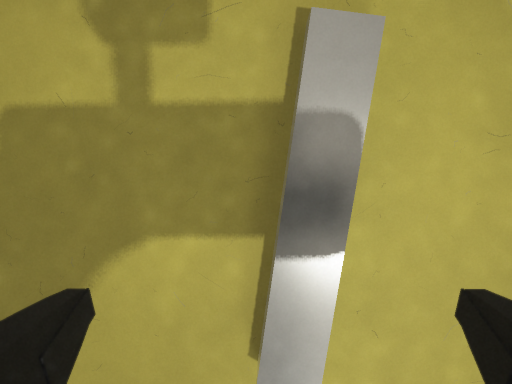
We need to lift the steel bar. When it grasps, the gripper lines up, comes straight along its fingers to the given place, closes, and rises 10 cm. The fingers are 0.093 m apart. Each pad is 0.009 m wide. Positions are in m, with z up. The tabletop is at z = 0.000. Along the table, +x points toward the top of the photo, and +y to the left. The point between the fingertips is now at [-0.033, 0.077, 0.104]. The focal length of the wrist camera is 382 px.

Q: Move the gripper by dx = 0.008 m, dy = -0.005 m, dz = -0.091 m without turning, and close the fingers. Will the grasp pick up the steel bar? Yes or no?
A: Yes

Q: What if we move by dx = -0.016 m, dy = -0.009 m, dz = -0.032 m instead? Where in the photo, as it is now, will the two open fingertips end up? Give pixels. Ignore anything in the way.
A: [164, 306] and [435, 307]

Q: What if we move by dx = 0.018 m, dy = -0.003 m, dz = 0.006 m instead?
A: [88, 239] and [487, 238]

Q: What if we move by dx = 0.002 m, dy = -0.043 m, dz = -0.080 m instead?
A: [263, 222] and [469, 221]

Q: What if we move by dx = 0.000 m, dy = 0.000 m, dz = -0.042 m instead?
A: [145, 251] and [400, 251]

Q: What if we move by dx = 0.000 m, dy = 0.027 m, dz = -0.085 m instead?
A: [118, 224] and [313, 223]

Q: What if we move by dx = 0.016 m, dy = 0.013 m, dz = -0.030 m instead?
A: [91, 216] and [374, 214]

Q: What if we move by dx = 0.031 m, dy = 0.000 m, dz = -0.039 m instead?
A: [138, 169] and [408, 166]

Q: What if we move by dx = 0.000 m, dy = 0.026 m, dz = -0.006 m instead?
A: [10, 290] and [347, 290]
